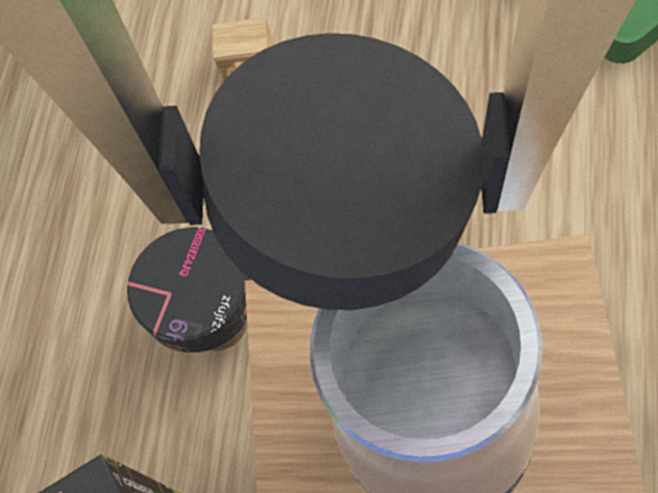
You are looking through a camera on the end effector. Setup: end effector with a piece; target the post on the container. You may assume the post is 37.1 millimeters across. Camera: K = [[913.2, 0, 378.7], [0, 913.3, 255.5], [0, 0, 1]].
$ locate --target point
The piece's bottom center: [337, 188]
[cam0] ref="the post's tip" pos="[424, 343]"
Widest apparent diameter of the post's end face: 224 px
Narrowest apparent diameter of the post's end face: 214 px
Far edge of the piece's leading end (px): [312, 80]
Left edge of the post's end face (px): [315, 370]
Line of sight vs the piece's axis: 30°
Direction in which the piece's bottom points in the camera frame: [-0.12, 0.43, 0.90]
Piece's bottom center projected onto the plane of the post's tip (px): [347, 220]
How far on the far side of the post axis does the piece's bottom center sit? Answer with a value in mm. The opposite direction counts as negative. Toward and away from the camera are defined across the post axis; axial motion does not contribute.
24.2
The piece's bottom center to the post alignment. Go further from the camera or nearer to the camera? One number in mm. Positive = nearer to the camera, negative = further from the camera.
24.2
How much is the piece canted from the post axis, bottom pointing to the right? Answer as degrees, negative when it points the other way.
-13
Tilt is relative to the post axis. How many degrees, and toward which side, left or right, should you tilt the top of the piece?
13 degrees, left
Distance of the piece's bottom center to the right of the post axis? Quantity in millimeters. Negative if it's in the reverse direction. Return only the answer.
-7.3
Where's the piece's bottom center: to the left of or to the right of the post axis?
Left
